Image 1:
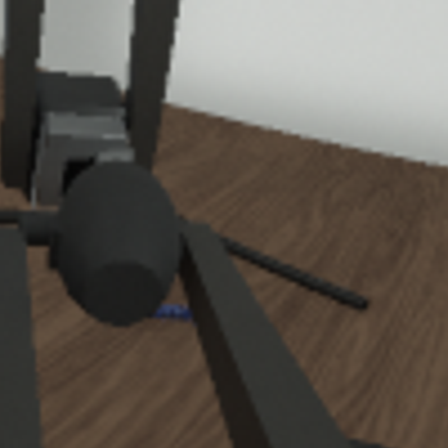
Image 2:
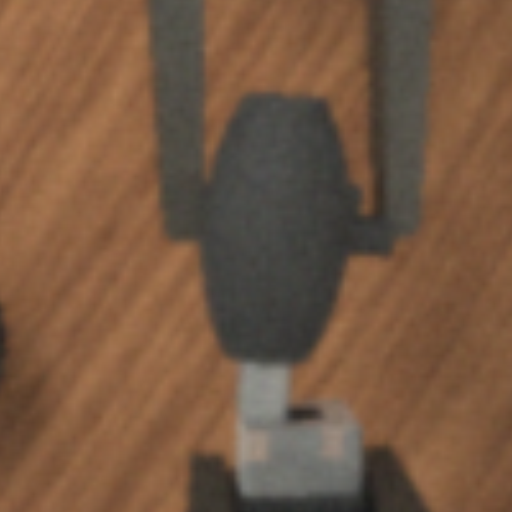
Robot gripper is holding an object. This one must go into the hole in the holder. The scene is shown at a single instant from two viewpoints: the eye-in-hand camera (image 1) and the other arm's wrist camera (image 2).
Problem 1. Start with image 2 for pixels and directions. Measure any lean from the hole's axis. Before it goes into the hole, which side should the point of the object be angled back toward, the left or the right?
It should be angled back toward the right.
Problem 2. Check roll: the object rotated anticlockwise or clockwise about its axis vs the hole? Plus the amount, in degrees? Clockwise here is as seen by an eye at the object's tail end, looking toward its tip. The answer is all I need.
Anticlockwise, 0.8°
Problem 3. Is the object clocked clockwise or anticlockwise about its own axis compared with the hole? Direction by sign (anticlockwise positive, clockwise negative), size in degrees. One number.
0.8
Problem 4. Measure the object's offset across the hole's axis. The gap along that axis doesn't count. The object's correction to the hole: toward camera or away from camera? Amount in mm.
Away from camera, 3.2 mm.
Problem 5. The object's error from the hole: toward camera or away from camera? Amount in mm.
Toward camera, 3.2 mm.
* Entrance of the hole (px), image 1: x=81, y=181
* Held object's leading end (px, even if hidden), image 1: x=111, y=171
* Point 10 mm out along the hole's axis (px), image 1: x=86, y=205
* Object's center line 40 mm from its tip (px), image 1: x=120, y=279
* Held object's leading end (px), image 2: x=260, y=416
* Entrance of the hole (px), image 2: x=296, y=414
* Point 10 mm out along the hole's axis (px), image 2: x=297, y=344
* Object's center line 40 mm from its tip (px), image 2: x=282, y=128
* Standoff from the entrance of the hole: 0.0004 m
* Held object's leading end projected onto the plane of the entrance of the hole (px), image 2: x=260, y=419
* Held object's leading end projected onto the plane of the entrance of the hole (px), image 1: x=111, y=170
